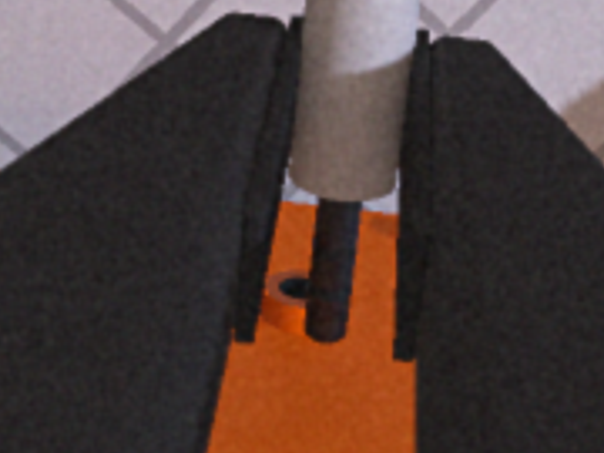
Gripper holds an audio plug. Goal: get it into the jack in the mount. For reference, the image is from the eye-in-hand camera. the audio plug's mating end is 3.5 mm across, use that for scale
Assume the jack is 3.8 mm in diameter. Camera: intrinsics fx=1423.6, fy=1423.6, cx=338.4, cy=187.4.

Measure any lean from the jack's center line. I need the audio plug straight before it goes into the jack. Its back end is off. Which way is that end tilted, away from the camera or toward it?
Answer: Away from the camera.
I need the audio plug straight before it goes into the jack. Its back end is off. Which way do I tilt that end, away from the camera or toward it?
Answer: Toward the camera.
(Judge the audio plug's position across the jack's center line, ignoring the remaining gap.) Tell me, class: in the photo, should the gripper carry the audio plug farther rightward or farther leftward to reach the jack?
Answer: It should carry it farther leftward.
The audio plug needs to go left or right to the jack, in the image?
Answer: Left
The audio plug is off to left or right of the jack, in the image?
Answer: Right
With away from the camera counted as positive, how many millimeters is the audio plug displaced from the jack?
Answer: -7.4 mm
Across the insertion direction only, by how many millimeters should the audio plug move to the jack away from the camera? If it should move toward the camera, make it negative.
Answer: +7.4 mm
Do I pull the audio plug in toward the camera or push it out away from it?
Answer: Push it out away from the camera, 7.4 mm.
